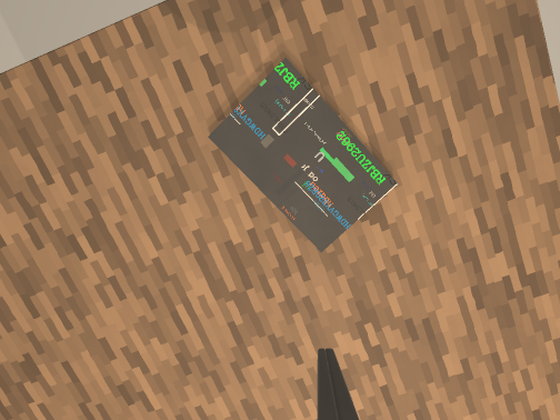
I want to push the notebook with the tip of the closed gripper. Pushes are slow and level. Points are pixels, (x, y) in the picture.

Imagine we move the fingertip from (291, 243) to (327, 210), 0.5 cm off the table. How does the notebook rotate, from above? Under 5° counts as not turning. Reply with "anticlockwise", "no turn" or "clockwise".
anticlockwise
